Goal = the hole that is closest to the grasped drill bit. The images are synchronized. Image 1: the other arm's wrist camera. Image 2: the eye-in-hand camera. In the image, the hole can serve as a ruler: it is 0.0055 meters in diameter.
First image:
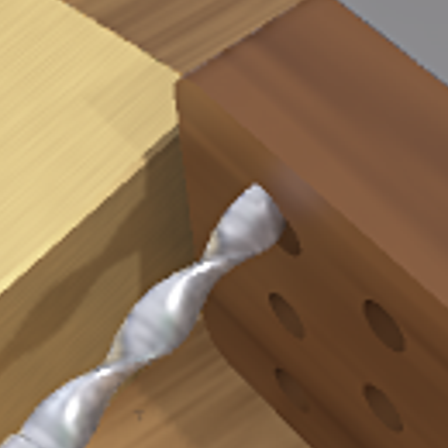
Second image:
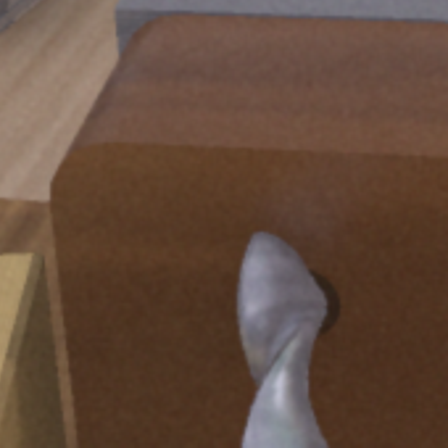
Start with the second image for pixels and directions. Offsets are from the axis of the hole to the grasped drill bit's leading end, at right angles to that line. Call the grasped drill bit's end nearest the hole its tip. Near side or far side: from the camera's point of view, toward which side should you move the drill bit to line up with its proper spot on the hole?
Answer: Far side
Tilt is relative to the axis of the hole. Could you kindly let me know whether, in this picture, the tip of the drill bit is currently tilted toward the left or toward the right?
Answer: The tip is tilted toward the left.
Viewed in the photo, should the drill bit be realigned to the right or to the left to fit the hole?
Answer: Right
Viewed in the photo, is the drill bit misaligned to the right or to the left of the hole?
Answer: Left
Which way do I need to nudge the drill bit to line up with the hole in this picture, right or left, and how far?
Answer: Right, 1.6 mm
